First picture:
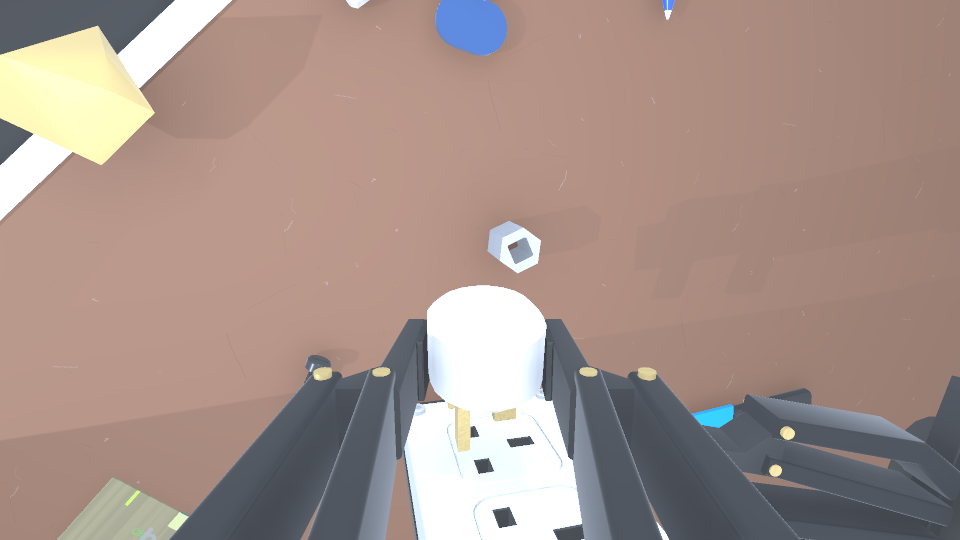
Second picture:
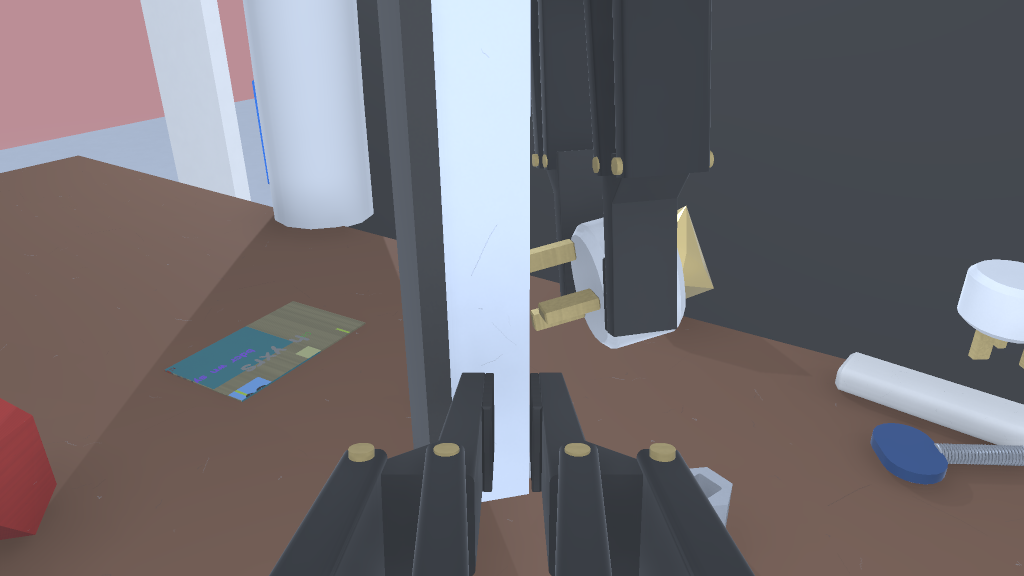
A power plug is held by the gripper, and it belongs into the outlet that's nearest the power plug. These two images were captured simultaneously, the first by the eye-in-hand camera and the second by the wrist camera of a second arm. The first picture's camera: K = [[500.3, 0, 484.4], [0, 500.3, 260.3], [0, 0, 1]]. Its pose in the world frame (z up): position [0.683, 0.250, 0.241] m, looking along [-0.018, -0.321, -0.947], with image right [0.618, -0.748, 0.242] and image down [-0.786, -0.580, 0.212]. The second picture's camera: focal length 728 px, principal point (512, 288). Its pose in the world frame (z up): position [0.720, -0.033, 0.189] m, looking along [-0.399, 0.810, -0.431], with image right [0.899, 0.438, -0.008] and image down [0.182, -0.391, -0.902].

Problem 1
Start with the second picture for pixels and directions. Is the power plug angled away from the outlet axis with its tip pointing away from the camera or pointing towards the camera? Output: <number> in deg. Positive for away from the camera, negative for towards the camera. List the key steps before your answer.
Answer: Tip at (535, 304)
20 mm back along its center line: (592, 287)
If it were straight, that would be at (593, 297)
The difference has a component of 1.2 px towards the camera
At about 0.96 px/mm, that's 1.2 / 0.96 = 1.2 mm
Its tail end leans asin(1.2 / 20) = 3° that way, so its tip points away from the camera
Answer: 3
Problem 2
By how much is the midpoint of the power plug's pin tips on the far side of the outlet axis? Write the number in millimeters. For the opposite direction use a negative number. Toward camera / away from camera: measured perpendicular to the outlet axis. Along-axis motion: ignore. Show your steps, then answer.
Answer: The second picture: tip at (535, 304), outlet at (501, 328)
The first picture: tip at (483, 420), outlet at (501, 444)
Let g be the gap along the axis, d the offset away from the second picture's camera, and s the offset downward in the second picture
s ≈ -6.5 mm
In the second picture it looks 11.7 mm out along the axis: 0.98 g - 0.19 d = 11.7
In the first picture it looks -6.5 mm across the axis (right is positive): -0.98 d + 0.21 s = -6.5
Solving: g = 13.0 mm, d = 5.2 mm
Answer: 5.2
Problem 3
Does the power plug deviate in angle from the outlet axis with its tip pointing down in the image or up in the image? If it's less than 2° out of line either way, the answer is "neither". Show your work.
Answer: Tip at (535, 304)
20 mm back along its center line: (592, 287)
If it were straight, that would be at (593, 297)
The difference has a component of 9.7 px up in the image
At about 3.04 px/mm, that's 9.7 / 3.04 = 3.2 mm
Its tail end leans asin(3.2 / 20) = 9° that way, so its tip points down in the image
Answer: down
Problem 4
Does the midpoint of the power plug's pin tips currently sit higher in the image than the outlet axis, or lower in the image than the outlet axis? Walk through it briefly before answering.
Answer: Tip at (535, 304), outlet at (501, 328)
Gap along the axis ≈ 12.9 mm
Pushed straight in, it lands at (496, 308)
Its miss has a component of 20.5 px up in the image
Scale that way ≈ 3.16 px/mm
Offset = 20.5 / 3.16 = 6.5 mm
Answer: higher
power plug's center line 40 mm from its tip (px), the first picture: (485, 322)
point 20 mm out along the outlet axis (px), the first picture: (501, 395)
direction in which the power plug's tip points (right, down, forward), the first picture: [-0.02, 0.92, 0.38]
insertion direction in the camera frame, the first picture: [0.00, 0.98, 0.22]
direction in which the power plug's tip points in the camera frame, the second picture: [-0.95, 0.27, -0.15]
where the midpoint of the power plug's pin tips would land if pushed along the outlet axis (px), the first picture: (483, 452)
